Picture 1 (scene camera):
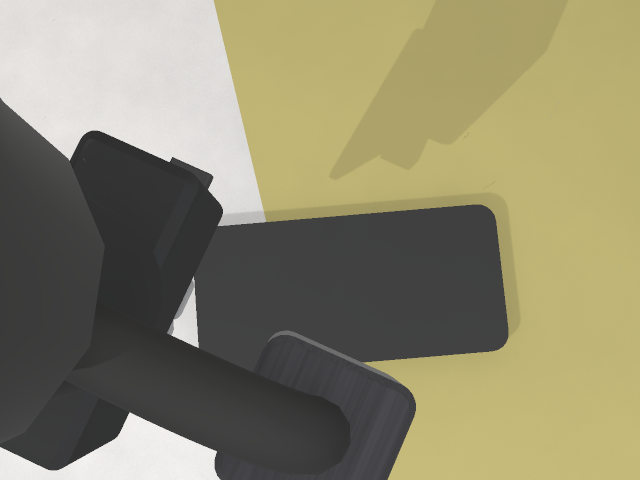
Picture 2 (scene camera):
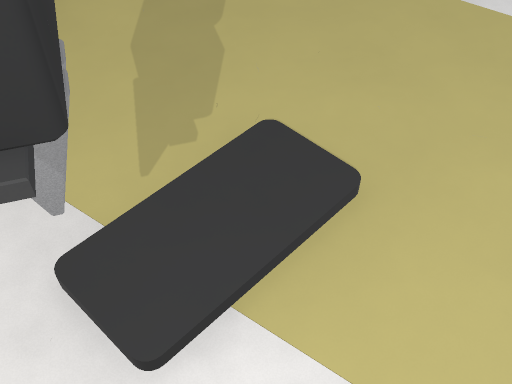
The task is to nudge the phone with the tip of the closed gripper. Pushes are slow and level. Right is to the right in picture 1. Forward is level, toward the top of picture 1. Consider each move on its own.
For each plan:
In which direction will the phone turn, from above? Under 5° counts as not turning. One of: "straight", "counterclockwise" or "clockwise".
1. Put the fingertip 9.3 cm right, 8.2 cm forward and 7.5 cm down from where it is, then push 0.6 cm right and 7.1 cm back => clockwise
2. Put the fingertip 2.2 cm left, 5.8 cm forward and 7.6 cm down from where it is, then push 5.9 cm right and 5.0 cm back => counterclockwise
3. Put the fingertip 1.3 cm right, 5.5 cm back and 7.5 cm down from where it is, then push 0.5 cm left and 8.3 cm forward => clockwise
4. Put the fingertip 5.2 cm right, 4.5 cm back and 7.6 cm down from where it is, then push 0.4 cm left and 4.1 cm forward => clockwise
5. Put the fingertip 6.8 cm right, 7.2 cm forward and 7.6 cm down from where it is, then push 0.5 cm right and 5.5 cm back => straight
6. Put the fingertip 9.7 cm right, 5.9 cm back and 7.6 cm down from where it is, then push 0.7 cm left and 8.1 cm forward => counterclockwise
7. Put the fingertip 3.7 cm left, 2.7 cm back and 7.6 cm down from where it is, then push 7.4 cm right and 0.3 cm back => counterclockwise
